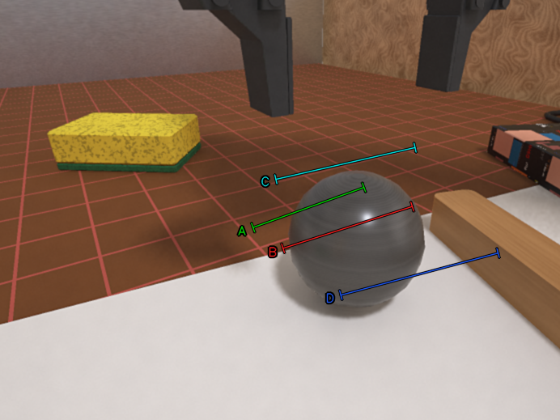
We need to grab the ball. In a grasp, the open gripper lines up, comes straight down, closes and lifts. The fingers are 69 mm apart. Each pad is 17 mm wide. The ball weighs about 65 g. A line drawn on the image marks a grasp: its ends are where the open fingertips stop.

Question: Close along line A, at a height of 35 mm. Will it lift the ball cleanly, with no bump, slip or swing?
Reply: No.
